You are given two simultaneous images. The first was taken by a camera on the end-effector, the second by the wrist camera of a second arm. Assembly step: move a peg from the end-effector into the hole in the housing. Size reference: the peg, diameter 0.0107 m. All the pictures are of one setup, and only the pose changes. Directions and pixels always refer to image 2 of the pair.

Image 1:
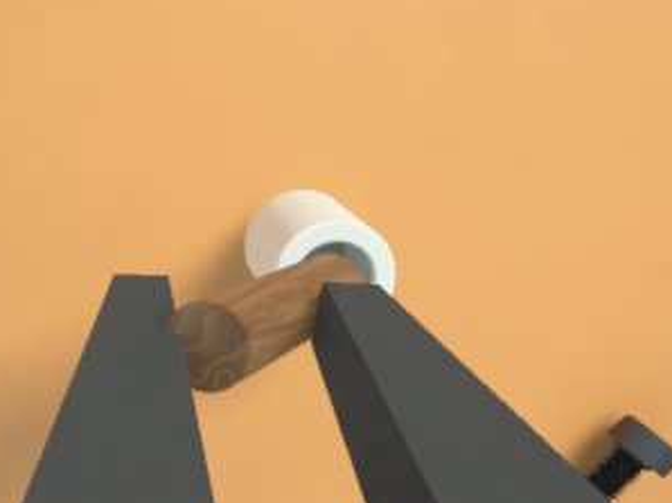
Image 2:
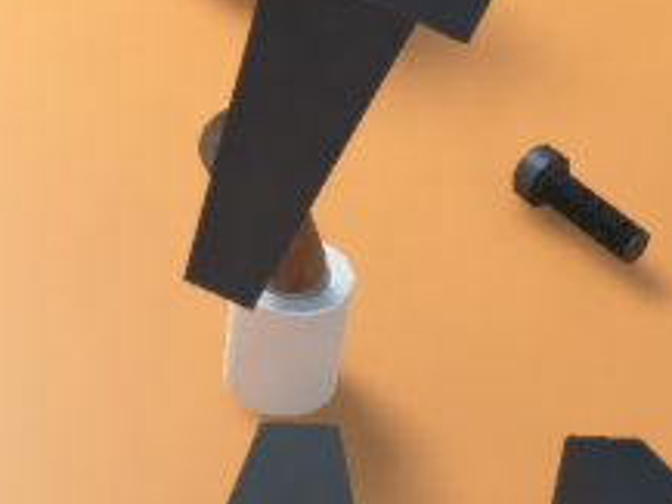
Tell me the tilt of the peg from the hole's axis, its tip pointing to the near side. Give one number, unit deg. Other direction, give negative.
-31.8
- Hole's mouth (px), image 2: (294, 272)
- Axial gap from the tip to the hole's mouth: 3.6 mm

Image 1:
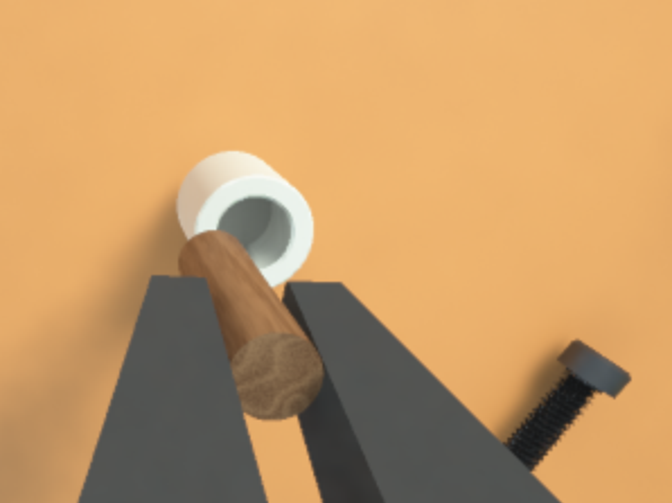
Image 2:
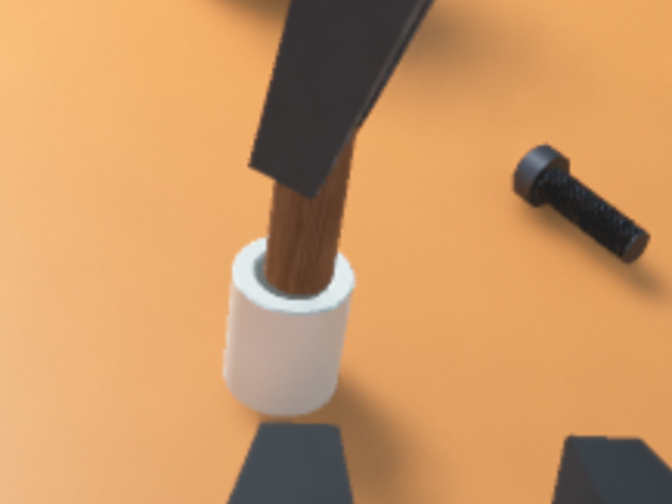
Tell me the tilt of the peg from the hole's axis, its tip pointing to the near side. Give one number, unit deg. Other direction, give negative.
0.0
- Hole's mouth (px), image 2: (294, 272)
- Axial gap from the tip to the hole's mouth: 7.1 mm
